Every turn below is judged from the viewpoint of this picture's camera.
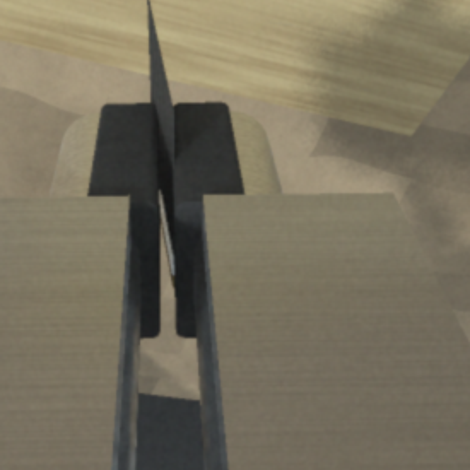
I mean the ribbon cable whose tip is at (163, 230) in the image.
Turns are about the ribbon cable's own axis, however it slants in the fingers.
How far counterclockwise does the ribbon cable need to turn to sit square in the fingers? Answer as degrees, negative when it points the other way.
-8

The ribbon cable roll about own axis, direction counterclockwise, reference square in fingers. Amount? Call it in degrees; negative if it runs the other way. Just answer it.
8
